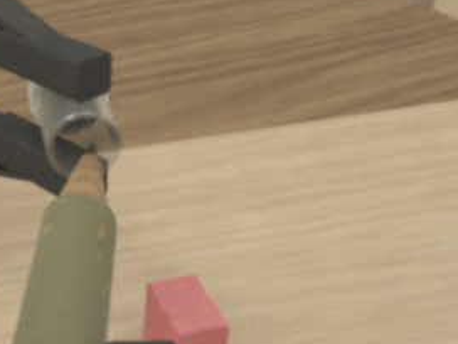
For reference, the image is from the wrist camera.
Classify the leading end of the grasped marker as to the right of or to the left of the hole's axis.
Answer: Right
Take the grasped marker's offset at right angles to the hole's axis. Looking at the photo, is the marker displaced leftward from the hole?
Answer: No
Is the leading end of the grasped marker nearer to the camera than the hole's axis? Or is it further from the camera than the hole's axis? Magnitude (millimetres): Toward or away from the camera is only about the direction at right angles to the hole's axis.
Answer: 5.1 mm nearer
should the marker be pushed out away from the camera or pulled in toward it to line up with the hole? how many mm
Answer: pushed out away from the camera, 5.1 mm
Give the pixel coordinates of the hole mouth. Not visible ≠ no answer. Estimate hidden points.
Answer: (84, 147)
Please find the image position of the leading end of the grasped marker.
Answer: (92, 145)
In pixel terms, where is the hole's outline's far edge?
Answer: (93, 174)
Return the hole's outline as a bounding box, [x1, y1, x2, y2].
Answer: [52, 118, 116, 176]
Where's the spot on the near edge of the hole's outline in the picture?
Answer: (75, 119)
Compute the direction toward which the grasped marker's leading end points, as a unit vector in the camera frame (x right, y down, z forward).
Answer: [0.14, -0.39, 0.91]
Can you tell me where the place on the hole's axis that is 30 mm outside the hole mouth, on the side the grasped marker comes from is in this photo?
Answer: (106, 213)
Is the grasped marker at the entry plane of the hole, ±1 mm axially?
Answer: No
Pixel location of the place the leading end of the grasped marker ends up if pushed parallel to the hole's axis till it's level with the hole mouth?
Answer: (86, 127)
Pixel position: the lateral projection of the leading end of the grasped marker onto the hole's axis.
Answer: (90, 166)
